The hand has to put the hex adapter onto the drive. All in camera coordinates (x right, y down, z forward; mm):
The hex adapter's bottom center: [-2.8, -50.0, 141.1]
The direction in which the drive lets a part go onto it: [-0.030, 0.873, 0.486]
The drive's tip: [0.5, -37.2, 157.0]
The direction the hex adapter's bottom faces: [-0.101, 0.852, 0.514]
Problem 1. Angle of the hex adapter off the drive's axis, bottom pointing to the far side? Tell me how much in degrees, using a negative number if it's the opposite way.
2.0
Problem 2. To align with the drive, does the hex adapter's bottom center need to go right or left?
Right
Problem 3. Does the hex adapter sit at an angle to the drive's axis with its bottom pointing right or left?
Left
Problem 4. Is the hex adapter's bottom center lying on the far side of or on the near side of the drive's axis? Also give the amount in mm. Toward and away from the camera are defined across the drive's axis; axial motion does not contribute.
8 mm to the near side
